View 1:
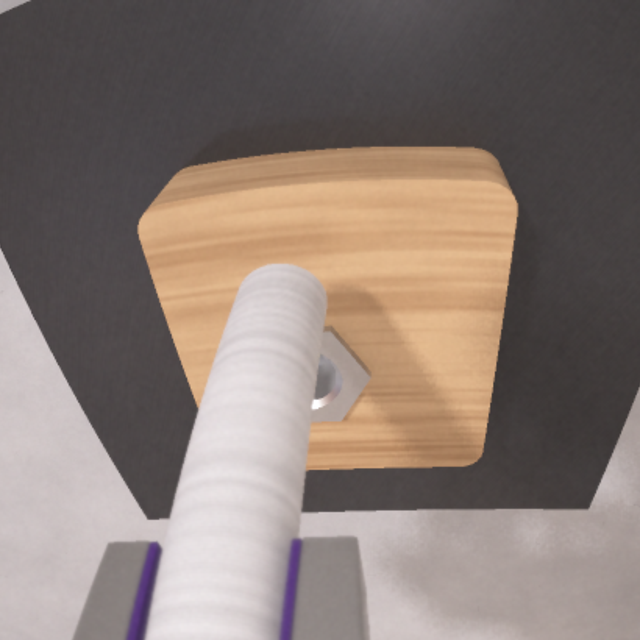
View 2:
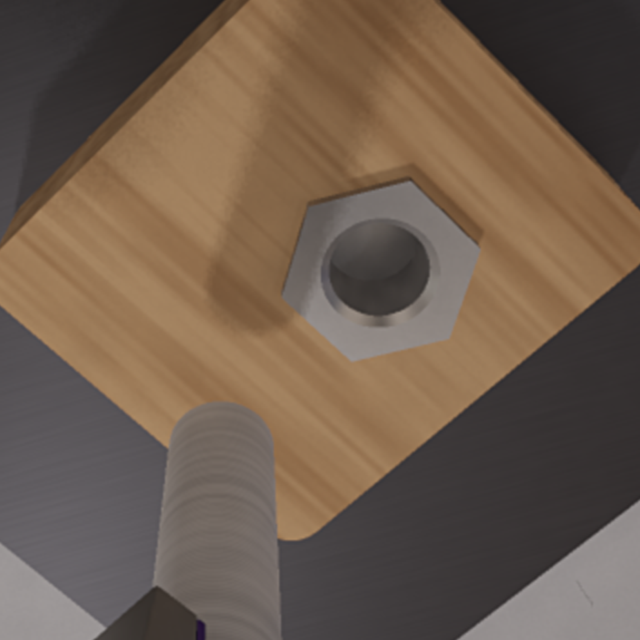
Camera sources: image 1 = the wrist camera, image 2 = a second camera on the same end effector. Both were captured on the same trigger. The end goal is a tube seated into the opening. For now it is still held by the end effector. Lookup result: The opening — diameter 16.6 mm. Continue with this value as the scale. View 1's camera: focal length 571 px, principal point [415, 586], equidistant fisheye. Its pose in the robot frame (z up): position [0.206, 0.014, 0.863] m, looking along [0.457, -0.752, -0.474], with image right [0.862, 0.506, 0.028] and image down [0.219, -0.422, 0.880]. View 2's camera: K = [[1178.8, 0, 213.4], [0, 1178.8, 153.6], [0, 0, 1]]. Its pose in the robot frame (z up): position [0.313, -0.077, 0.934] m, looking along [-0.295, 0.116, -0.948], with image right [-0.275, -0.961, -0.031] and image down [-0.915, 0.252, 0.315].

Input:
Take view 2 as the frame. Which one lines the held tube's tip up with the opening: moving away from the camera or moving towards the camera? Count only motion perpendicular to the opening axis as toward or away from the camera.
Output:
Towards
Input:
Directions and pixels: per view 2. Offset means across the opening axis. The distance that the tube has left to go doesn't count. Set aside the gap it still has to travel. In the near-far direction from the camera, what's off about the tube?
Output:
It's too far from the camera.
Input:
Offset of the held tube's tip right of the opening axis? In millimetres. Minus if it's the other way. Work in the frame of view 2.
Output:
-27.4
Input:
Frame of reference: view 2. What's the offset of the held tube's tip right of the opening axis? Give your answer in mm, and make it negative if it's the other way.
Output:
-27.4
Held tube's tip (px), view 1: [281, 301]
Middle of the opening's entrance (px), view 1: [302, 381]
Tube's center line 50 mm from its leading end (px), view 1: [233, 533]
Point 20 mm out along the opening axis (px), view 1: [293, 441]
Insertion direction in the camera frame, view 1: [-0.03, -0.88, 0.47]
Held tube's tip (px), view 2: [221, 447]
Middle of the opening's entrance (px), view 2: [380, 273]
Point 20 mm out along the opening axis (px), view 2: [394, 330]
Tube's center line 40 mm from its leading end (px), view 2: [214, 624]
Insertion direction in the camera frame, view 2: [0.03, -0.32, 0.95]
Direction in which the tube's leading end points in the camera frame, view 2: [0.03, -0.31, 0.95]
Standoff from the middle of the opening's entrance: 16.5 mm
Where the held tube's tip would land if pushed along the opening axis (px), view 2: [223, 394]
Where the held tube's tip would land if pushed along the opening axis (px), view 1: [293, 258]
